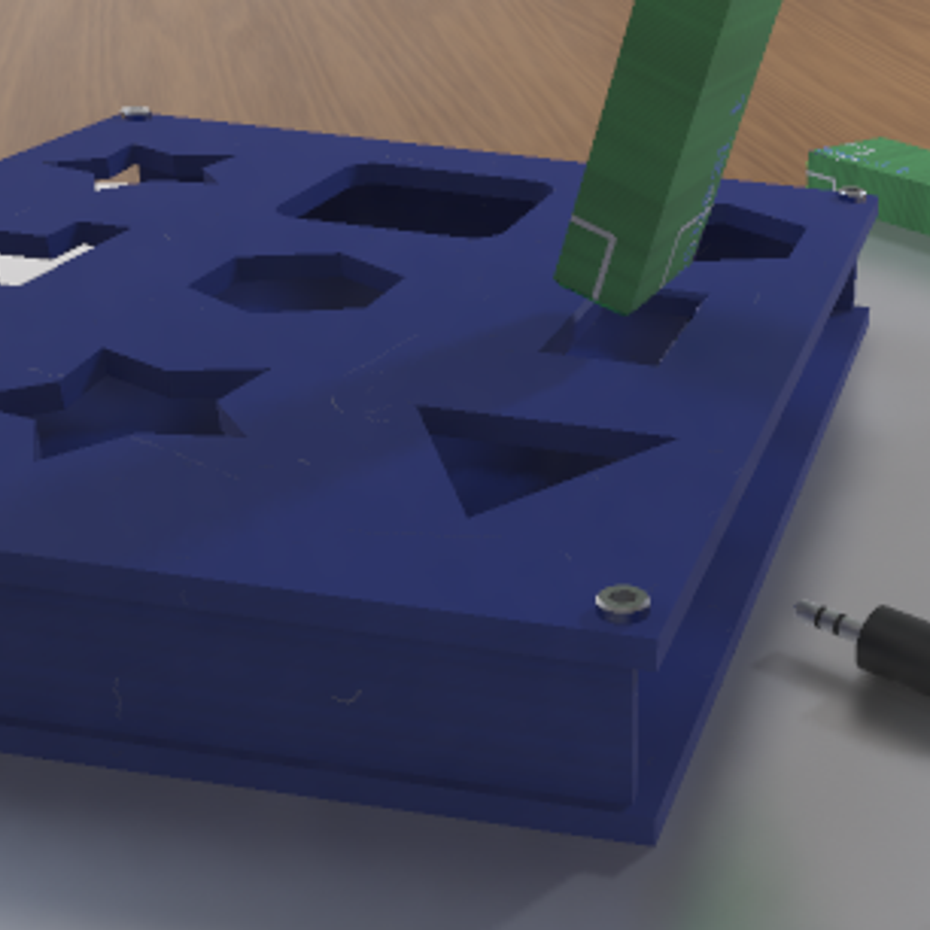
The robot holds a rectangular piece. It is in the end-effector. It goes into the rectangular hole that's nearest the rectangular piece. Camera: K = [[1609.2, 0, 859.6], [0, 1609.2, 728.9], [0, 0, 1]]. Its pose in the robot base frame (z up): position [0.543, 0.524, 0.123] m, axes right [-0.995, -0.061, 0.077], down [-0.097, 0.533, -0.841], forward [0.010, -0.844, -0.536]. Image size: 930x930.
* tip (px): (624, 275)
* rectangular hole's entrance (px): (628, 321)
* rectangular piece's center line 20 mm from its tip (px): (660, 163)
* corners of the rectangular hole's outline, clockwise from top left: (606, 283), (703, 294), (653, 363), (545, 350)
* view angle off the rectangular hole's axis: 71 degrees
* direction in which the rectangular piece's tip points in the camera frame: [-0.37, 0.75, 0.54]
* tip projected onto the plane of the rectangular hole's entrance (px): (624, 325)
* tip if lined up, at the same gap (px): (628, 271)
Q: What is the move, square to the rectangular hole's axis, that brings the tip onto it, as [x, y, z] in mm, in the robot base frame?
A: [-0.2, -2.5, 0.0]
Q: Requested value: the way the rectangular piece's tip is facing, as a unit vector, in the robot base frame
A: [0.30, -0.03, -0.95]
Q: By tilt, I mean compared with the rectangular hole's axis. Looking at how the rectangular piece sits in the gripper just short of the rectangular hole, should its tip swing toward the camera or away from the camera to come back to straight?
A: Its tip should swing 5° toward the camera.
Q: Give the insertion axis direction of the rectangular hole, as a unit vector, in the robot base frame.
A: [0.00, 0.00, -1.00]
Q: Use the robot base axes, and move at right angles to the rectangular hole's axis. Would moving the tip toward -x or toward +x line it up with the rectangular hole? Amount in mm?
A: 0 mm
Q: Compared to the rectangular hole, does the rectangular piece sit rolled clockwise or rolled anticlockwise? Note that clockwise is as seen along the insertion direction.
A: clockwise
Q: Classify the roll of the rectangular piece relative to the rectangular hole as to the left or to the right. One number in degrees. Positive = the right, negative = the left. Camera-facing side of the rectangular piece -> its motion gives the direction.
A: -5
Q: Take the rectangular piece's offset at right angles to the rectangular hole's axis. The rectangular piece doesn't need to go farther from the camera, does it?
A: Yes, it does.
